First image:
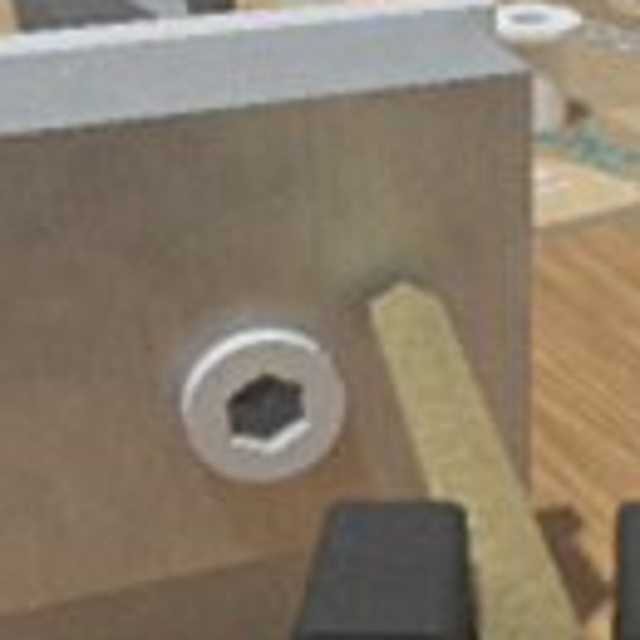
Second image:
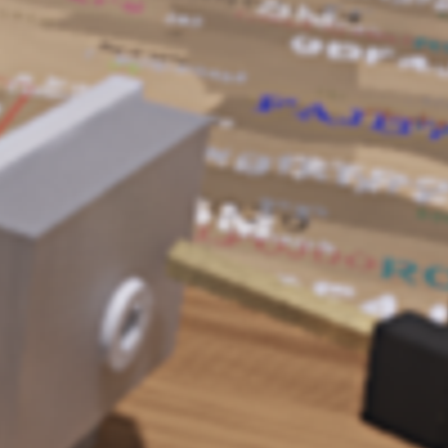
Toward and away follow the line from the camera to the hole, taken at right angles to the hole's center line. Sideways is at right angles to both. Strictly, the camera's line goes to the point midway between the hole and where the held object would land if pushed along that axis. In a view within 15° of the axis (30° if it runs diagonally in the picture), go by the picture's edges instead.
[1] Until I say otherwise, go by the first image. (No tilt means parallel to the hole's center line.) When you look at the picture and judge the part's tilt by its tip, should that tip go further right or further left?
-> The tip should go further left.
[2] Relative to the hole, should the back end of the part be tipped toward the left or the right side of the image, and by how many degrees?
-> Toward the right side, 7 degrees
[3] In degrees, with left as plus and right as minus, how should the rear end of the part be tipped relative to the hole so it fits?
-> -7°
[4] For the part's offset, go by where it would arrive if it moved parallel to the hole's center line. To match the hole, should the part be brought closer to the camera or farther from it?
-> Farther
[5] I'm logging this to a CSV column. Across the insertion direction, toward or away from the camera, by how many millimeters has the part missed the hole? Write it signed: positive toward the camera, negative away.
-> 1.7
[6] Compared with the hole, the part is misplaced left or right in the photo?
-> Right
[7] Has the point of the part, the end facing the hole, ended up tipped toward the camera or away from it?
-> Away from it
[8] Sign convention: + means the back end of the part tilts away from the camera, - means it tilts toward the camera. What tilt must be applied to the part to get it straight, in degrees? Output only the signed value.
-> +3
